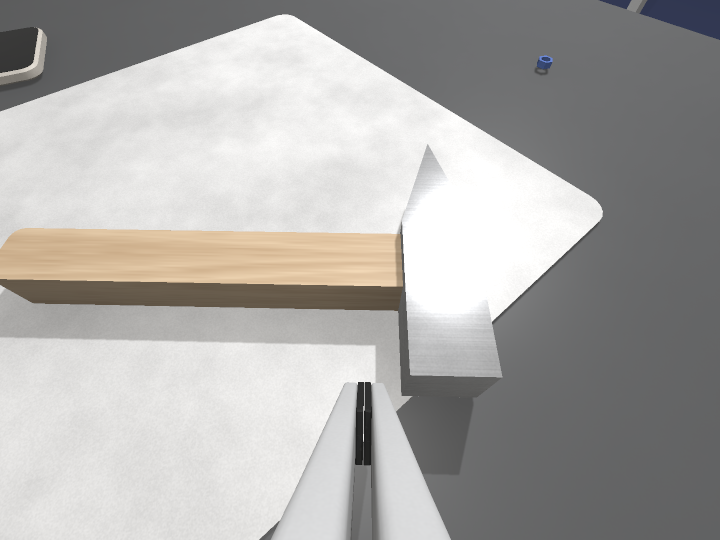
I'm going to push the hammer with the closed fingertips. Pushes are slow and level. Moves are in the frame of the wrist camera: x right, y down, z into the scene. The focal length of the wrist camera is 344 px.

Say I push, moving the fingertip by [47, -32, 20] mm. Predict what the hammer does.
It slides, and turns counterclockwise by about 40° (seen from above).
